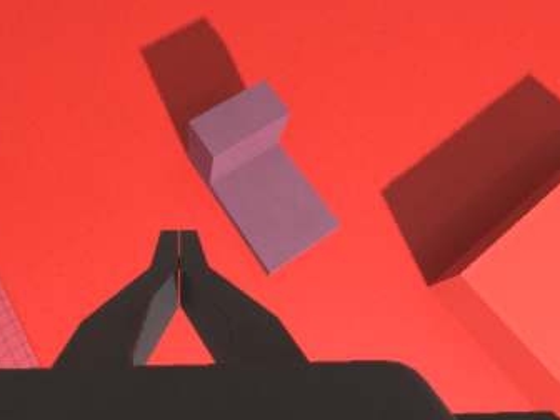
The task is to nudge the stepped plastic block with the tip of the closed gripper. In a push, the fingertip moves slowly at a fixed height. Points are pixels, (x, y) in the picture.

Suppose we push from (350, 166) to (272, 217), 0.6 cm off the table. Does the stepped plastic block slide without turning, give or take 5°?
No
